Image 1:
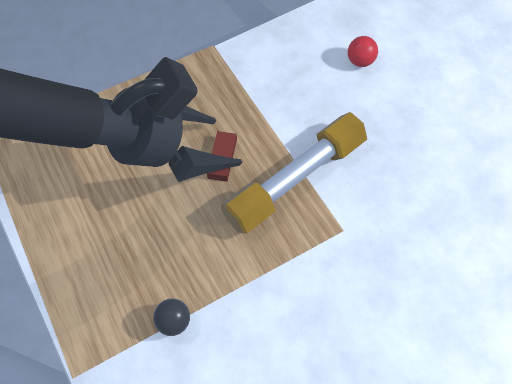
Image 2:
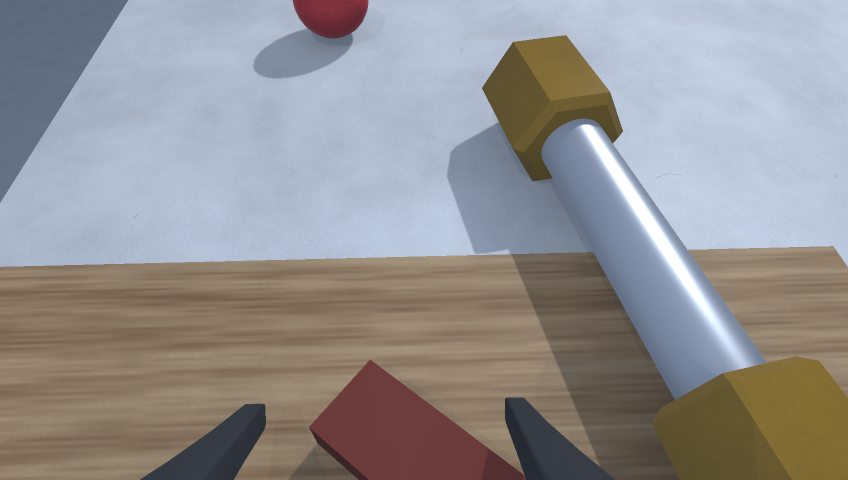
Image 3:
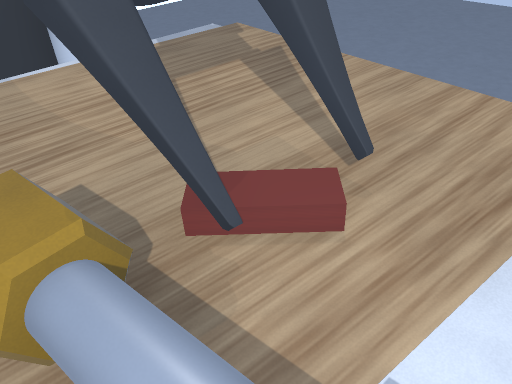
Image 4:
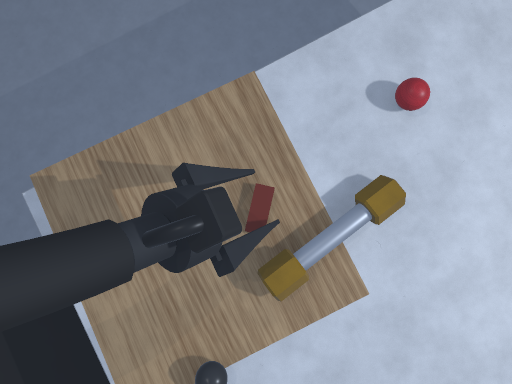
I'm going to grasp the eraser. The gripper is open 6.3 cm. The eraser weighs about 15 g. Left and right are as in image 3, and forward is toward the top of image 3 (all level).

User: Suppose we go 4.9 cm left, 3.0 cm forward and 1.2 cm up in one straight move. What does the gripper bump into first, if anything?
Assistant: Nothing
